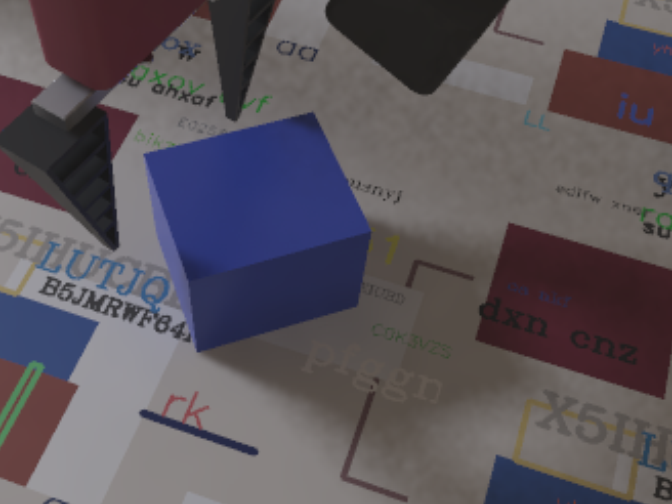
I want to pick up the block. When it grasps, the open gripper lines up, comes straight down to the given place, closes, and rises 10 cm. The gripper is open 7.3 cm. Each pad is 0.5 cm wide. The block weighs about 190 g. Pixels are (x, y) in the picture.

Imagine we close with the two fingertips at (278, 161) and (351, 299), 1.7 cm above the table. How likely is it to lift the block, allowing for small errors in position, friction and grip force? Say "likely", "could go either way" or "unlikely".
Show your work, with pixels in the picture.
Way in: clear.
The fingers overlap it by 3.5 cm from their tips.
Width at the pads: 5.9 cm
Once gripped, the pads press on it head-on.
Weight: about 190 g
Center of mass: (254, 233), 2.6 cm horizontally from the middle of where it's gripped
The pads can hold that.
Answer: likely
